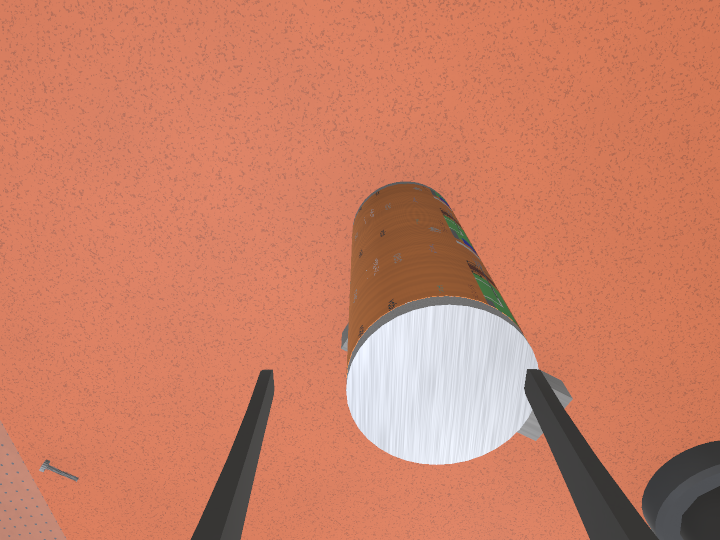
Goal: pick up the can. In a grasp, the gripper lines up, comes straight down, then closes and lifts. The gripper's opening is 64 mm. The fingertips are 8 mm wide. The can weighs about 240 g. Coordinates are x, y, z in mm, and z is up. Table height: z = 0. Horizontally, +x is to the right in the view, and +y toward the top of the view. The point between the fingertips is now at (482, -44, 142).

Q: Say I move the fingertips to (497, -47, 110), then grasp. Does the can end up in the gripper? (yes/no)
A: yes

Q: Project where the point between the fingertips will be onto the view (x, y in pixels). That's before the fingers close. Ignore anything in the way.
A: (440, 327)

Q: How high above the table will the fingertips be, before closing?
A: 110 mm
